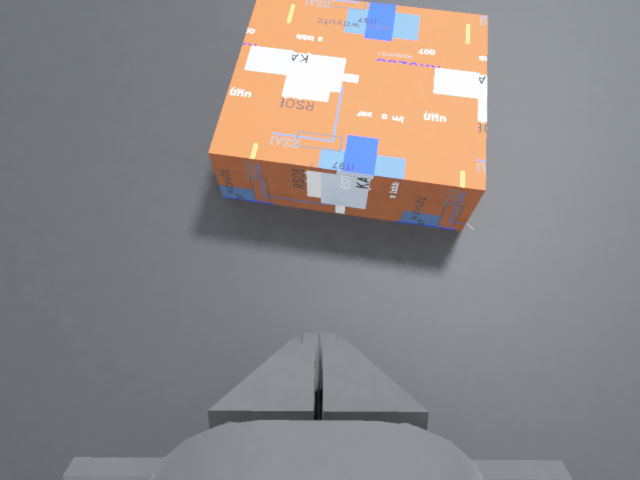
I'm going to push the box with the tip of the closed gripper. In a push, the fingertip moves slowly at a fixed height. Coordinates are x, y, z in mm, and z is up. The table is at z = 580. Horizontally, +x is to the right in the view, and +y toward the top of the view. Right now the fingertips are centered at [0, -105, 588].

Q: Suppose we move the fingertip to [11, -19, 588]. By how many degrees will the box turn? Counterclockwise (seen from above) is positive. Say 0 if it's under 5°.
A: 0

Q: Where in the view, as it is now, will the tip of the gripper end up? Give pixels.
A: [348, 136]
